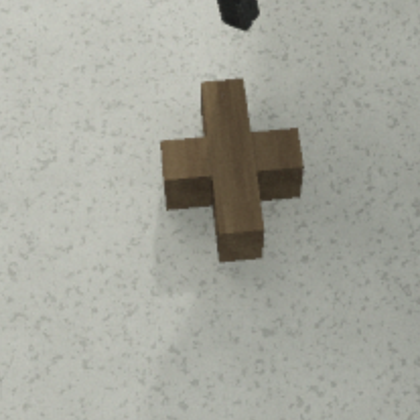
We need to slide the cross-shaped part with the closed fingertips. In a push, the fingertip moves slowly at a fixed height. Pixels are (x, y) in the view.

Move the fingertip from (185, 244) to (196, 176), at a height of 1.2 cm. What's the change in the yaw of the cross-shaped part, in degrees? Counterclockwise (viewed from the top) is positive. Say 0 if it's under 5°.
-26

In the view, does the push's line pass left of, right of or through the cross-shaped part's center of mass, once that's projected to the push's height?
Left of it

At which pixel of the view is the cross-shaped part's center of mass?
(231, 169)

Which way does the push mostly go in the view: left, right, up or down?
up
